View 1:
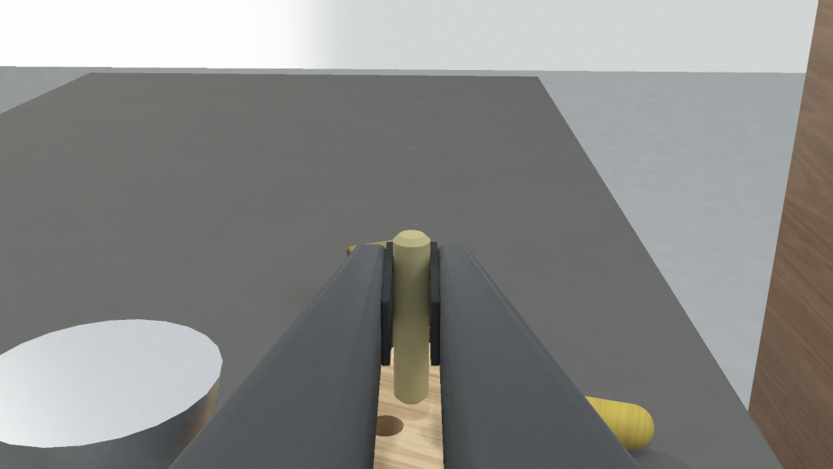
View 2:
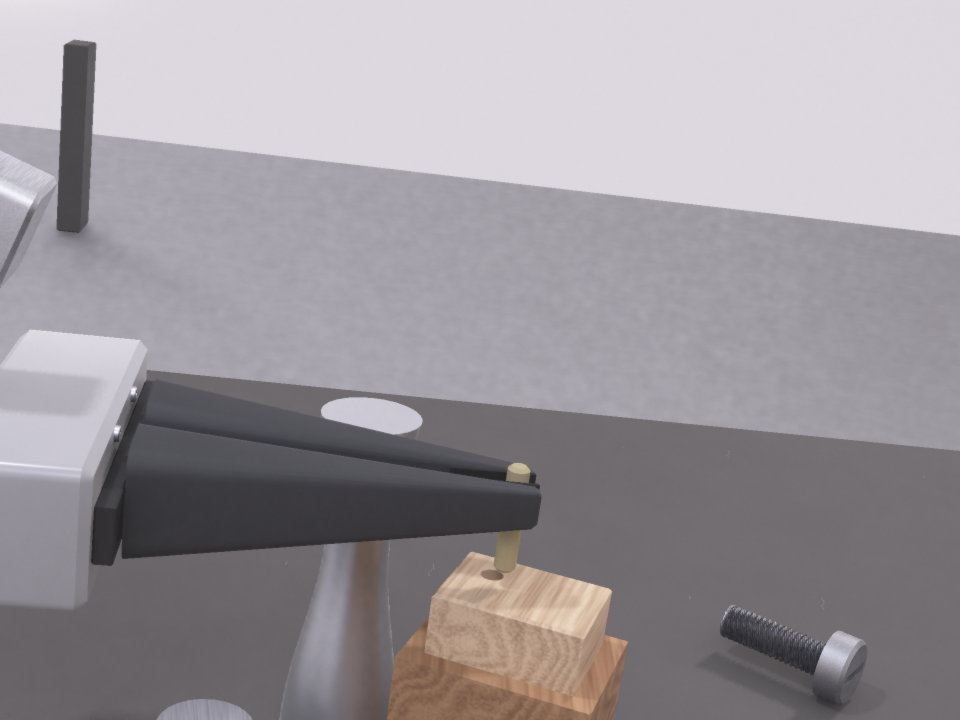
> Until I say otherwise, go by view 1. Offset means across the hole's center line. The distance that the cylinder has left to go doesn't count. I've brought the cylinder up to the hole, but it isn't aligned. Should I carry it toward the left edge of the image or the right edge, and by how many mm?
The left edge, 5.4 mm

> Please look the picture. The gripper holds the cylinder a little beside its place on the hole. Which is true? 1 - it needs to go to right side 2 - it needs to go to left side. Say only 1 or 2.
2

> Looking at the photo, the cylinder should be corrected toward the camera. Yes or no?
Yes

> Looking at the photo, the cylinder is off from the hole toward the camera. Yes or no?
No
